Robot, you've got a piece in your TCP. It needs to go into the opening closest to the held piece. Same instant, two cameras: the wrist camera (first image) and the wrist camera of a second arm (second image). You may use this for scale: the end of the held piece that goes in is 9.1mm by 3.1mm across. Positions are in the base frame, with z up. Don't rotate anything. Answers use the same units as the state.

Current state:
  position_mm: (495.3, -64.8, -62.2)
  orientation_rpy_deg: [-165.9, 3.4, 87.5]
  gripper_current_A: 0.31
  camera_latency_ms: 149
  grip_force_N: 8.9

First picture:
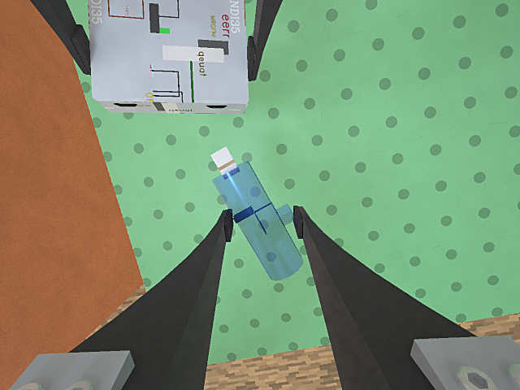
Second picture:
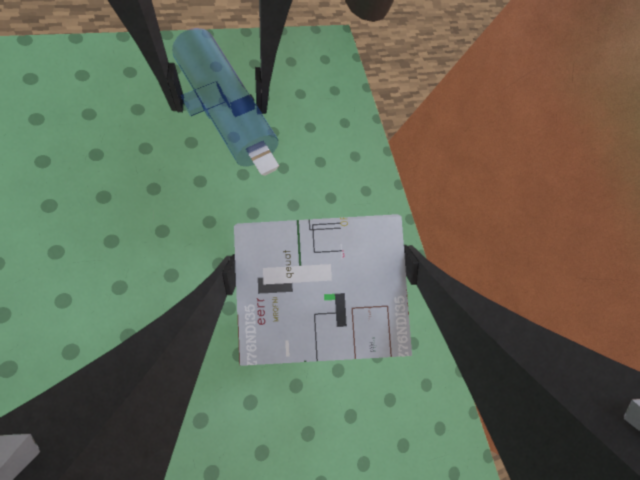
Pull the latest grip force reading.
8.9 N
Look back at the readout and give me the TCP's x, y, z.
(495.3, -64.8, -62.2)
